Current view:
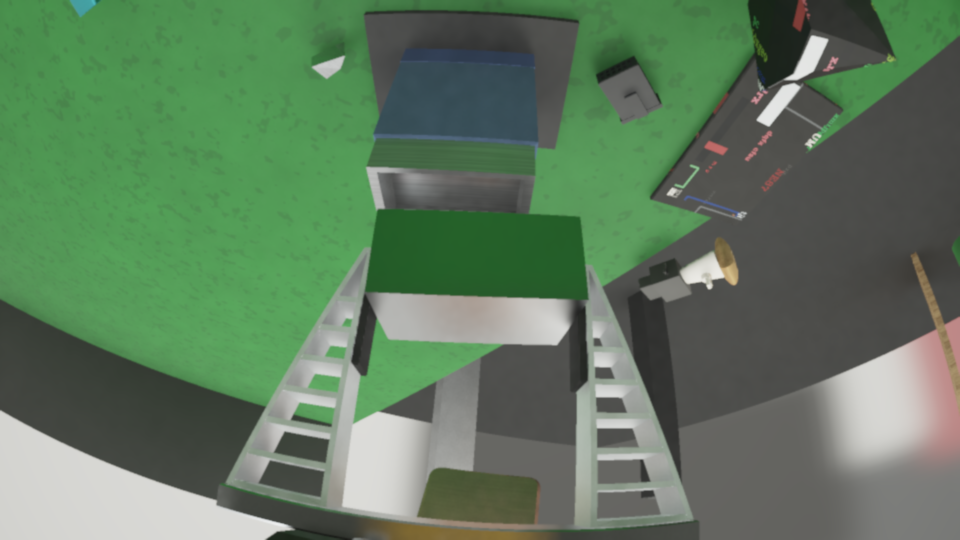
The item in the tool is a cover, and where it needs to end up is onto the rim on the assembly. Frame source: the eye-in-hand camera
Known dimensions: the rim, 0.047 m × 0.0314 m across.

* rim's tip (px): (450, 207)
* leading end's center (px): (476, 246)
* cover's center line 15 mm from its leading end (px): (475, 293)
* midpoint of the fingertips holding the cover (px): (477, 265)
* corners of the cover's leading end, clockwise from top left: (377, 207), (580, 215), (553, 276), (395, 270)
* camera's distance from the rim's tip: 13.0 cm
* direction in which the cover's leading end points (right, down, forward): [0.02, -0.90, 0.44]
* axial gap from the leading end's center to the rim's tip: 11.0 mm
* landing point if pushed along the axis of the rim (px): (479, 217)
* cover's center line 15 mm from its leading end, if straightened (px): (473, 291)

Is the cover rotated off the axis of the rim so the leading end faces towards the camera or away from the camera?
towards

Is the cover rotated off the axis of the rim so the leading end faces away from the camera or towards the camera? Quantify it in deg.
6° towards

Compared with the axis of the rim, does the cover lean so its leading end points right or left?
left

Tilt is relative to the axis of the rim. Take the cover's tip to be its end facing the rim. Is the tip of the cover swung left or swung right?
It's swung left.

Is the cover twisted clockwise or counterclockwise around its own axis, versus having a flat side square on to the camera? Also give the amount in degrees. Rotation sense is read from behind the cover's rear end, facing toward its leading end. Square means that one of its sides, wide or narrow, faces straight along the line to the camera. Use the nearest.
1° clockwise

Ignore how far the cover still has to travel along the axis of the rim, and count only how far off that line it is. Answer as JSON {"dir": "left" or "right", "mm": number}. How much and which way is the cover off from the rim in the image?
{"dir": "right", "mm": 8.9}

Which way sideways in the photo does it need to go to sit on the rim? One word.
left

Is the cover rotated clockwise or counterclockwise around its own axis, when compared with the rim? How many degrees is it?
1° clockwise

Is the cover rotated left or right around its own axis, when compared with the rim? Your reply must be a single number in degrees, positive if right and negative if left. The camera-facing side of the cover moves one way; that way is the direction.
1

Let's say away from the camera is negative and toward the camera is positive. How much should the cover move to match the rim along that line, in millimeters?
+3.0 mm

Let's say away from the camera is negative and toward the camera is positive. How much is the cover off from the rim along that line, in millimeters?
-3.0 mm
